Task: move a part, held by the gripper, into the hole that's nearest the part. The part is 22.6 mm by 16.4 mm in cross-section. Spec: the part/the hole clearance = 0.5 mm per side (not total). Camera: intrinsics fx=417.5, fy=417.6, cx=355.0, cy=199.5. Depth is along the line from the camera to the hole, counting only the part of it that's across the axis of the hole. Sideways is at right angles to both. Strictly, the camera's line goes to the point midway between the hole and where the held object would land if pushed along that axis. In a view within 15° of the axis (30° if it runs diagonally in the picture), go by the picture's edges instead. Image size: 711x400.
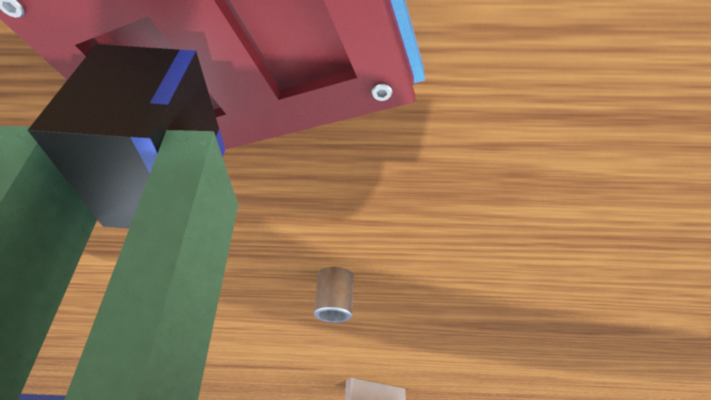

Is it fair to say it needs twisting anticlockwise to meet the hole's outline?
Yes

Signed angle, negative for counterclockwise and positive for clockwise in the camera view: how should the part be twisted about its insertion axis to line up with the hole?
-22°

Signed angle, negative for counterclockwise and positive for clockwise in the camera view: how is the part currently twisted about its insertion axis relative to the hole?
22°

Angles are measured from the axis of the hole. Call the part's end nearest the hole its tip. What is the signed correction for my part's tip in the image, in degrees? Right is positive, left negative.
-2°

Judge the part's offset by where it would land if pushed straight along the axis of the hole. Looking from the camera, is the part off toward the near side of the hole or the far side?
Near side

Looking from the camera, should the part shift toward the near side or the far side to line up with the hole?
Far side

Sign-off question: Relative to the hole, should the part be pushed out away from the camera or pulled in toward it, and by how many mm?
Out away from the camera, 6 mm

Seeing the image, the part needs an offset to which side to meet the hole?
The left

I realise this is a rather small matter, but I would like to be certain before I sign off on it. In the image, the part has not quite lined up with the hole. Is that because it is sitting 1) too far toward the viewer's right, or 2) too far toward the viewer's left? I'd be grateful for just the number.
1
